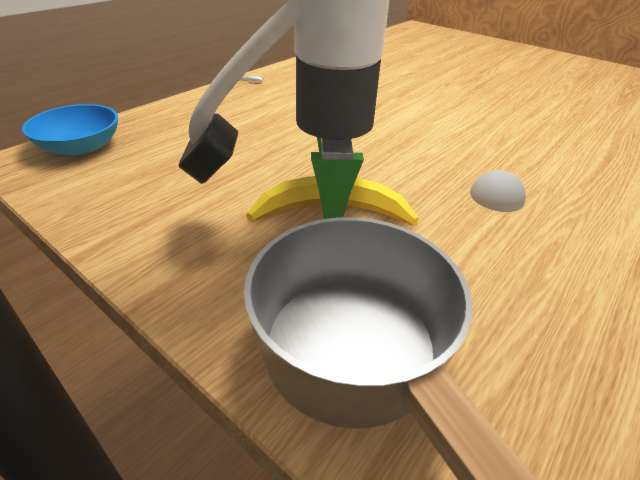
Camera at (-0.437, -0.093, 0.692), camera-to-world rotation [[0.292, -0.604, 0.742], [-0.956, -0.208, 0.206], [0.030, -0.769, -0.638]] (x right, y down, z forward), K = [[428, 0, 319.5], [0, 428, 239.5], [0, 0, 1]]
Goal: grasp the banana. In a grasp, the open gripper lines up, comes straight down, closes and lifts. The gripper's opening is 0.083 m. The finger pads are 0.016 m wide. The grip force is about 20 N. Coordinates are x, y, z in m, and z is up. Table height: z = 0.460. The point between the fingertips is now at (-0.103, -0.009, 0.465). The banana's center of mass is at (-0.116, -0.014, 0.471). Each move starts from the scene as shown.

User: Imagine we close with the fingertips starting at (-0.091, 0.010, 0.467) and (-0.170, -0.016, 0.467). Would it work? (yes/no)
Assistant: yes

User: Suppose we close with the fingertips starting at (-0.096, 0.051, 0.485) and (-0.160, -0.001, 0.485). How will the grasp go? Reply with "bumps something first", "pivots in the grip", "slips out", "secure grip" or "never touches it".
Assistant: never touches it

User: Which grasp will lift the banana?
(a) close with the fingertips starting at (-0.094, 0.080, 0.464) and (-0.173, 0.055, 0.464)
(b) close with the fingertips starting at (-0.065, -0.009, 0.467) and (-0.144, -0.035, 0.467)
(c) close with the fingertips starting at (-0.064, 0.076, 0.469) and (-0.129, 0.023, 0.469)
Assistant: (b)
